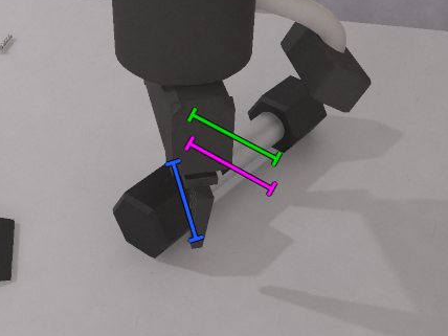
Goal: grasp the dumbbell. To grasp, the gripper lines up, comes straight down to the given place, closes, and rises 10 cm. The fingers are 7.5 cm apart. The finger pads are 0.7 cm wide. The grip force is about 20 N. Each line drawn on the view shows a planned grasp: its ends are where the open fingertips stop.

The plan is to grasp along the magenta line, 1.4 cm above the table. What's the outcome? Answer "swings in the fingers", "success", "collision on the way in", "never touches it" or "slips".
success
